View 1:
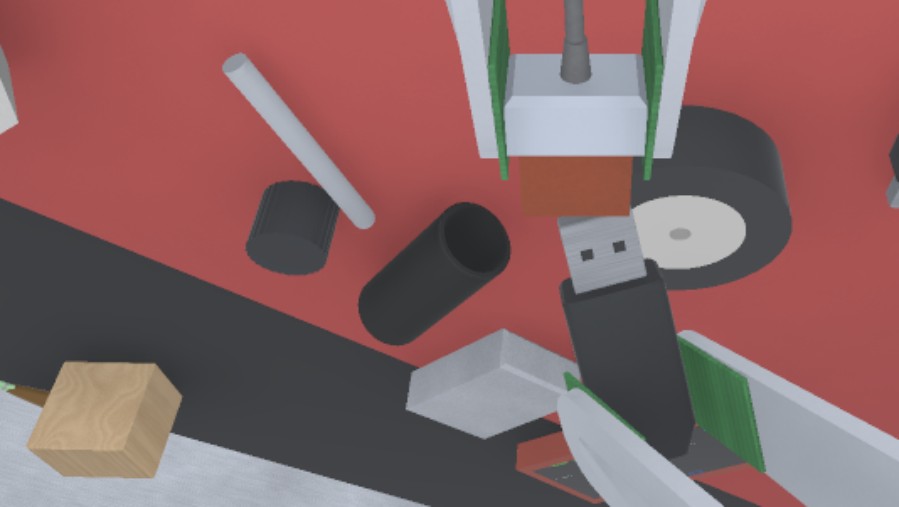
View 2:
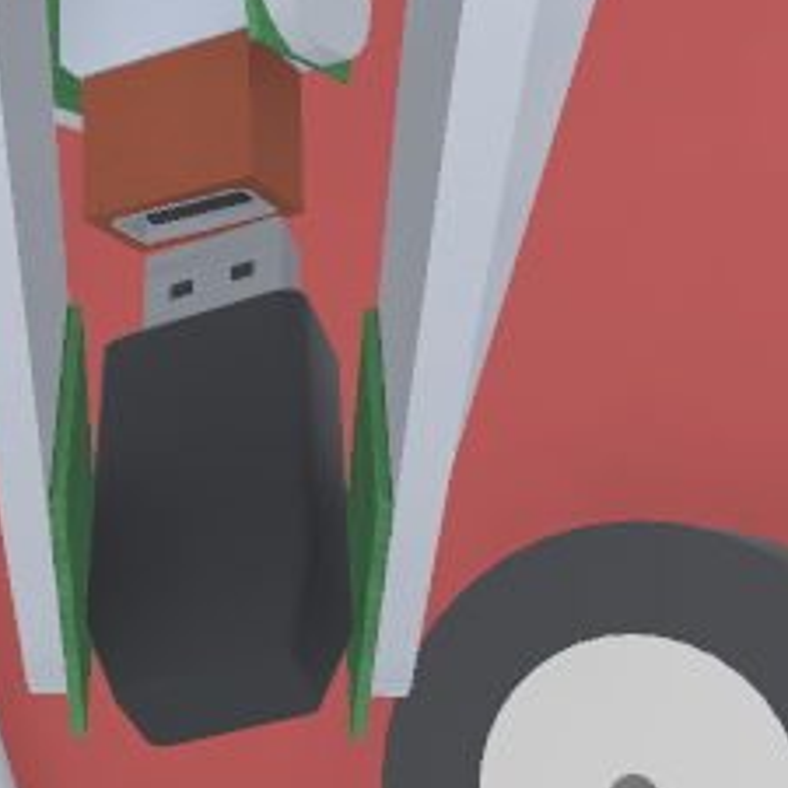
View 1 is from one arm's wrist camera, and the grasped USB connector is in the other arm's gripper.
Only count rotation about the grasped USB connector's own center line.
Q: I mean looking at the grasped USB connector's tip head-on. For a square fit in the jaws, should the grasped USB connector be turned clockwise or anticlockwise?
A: anticlockwise
